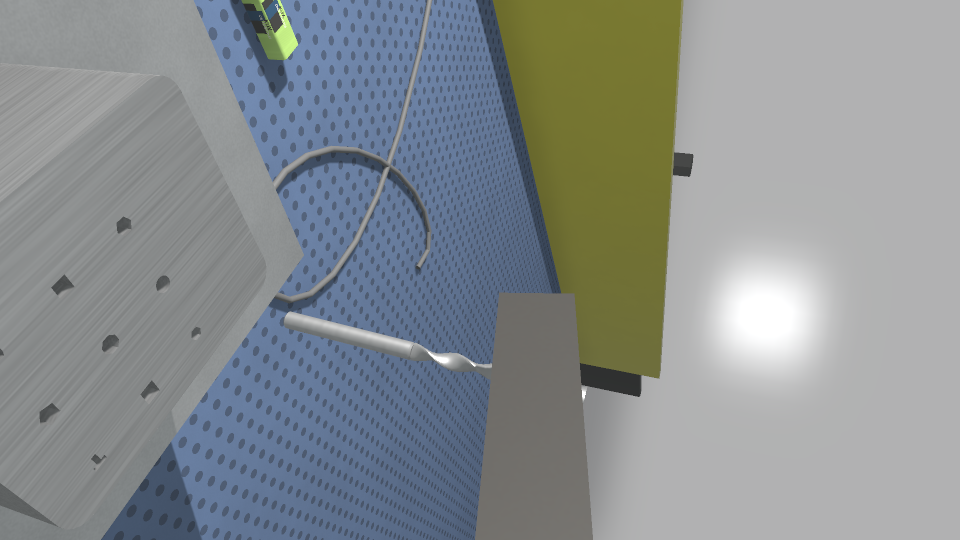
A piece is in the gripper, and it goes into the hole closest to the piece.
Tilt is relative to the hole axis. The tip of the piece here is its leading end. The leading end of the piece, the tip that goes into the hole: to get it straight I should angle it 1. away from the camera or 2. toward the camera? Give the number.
1
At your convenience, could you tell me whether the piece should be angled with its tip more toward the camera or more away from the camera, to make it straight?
Away
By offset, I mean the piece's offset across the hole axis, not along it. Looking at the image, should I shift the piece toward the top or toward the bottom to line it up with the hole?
Shift it toward the top of the image.
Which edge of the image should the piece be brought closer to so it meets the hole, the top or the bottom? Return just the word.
top
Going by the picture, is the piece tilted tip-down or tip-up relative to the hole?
tip-up
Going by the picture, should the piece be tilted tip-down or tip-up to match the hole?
tip-down
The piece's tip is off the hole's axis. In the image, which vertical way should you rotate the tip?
Down
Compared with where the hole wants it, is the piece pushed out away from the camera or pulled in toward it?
Pulled in
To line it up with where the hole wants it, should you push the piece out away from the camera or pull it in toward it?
Push out
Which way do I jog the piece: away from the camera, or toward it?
away
